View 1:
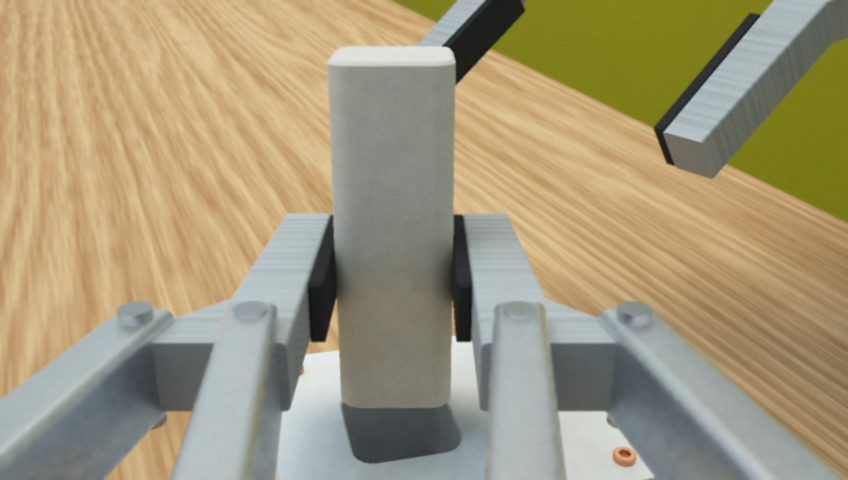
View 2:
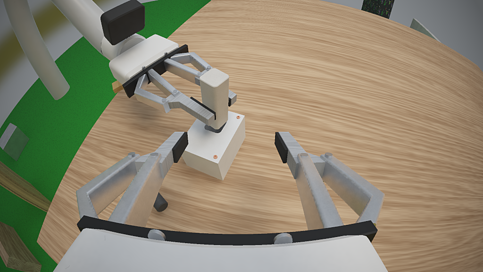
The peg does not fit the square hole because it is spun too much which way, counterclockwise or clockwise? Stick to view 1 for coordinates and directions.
clockwise
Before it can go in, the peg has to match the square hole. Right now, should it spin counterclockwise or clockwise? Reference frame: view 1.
counterclockwise
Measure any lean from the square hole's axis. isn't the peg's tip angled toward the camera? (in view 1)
yes
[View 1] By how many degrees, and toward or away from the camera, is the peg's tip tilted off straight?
7 degrees, toward the camera.
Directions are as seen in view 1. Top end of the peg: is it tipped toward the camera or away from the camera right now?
away
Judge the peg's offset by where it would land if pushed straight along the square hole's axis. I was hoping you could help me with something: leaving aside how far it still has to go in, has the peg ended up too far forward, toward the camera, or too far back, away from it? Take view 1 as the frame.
back
